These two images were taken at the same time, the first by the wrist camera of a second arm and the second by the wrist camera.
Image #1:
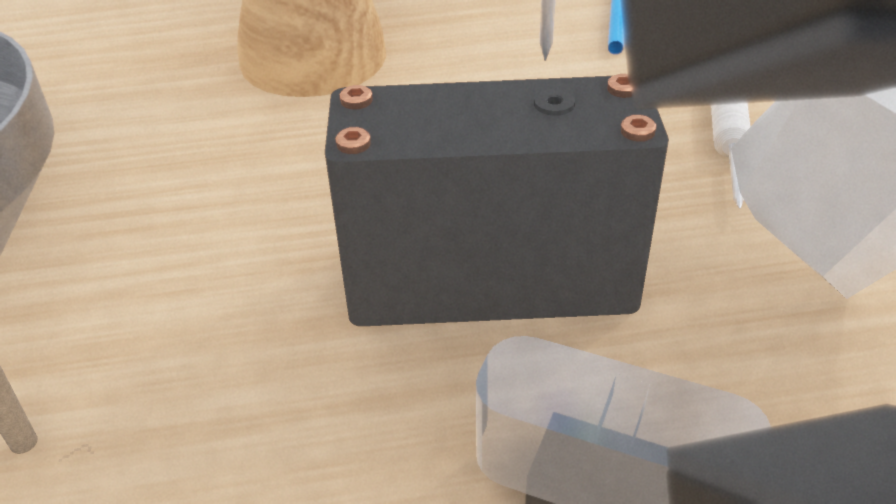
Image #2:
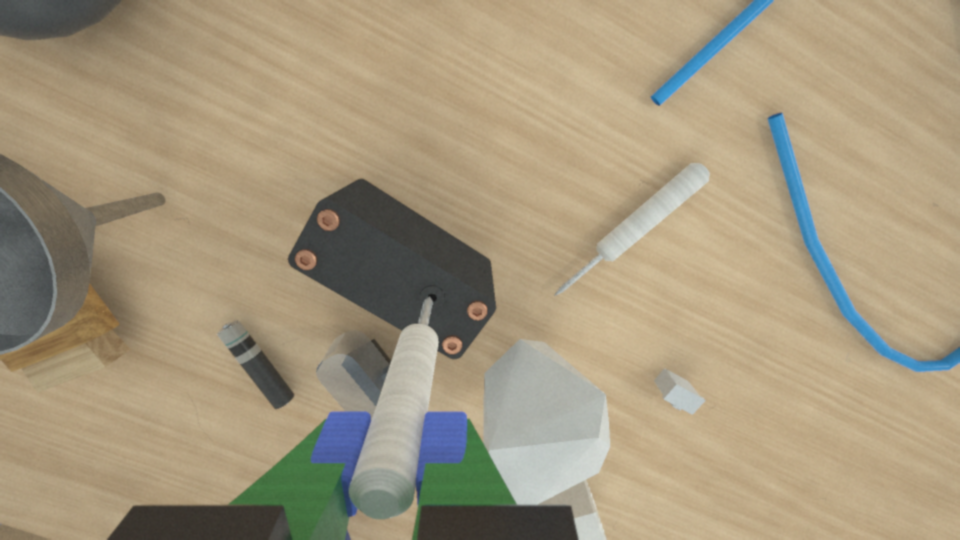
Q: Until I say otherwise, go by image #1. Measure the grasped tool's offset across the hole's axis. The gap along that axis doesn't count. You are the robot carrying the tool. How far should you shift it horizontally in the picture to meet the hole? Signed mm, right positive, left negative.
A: +2 mm
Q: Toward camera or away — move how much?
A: 2 mm toward the camera.
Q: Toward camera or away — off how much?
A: 2 mm away from the camera.
